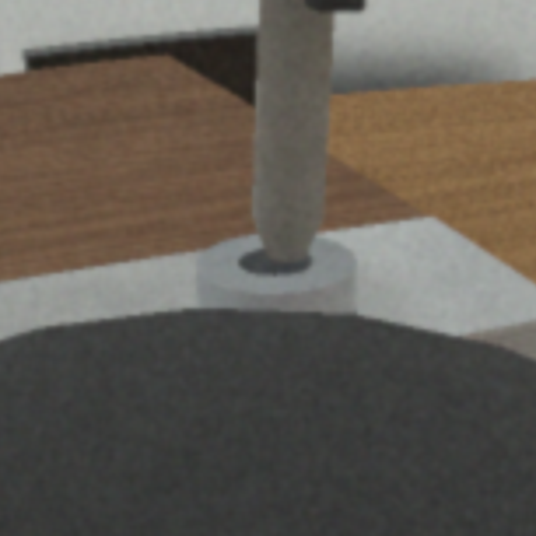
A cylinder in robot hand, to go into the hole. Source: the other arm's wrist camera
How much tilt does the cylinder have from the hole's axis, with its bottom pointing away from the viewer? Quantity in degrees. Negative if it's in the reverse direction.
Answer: -2

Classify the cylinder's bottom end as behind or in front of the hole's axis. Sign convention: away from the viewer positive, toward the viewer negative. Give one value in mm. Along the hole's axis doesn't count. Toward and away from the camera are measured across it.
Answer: 1
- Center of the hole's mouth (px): x=276, y=261
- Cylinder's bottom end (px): x=286, y=255
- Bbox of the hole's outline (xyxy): [238, 247, 314, 275]
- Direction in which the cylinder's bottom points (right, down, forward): [-0.03, 0.92, 0.40]
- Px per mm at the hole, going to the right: 6.2

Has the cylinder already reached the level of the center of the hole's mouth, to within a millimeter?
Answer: Yes
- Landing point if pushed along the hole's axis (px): x=286, y=259
